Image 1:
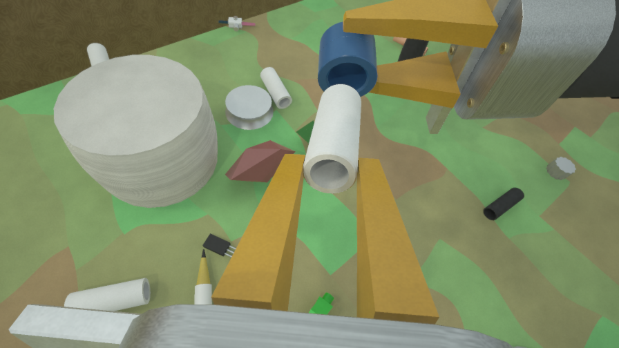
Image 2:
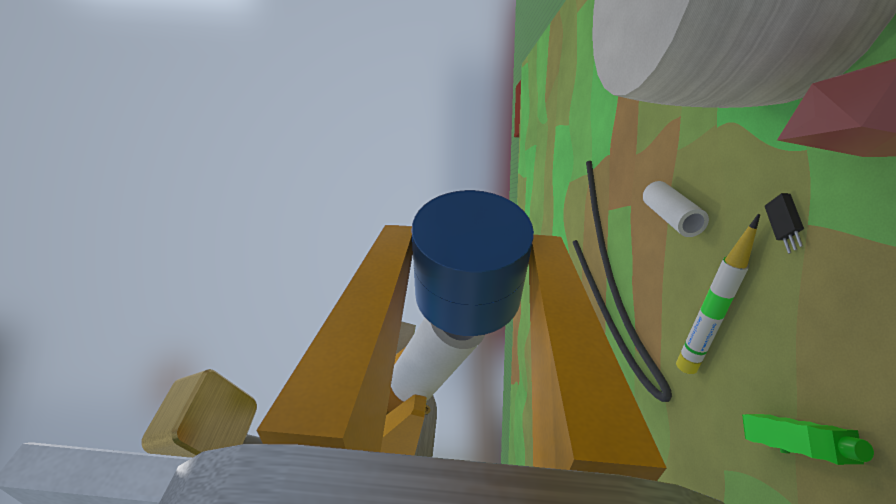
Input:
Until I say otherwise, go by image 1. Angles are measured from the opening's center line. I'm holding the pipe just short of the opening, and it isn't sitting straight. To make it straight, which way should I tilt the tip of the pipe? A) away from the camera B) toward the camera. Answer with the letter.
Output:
B
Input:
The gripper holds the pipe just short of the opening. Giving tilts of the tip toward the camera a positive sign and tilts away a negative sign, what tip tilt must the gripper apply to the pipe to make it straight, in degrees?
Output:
+19.8°
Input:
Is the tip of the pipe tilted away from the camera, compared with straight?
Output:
Yes
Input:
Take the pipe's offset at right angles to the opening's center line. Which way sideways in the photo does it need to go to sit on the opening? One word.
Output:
right
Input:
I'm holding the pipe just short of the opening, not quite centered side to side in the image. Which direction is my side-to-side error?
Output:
Leftward.
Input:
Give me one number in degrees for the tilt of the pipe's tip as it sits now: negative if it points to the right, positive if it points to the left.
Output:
-3.8°
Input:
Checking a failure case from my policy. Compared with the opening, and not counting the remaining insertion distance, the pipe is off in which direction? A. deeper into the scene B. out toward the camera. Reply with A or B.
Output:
B
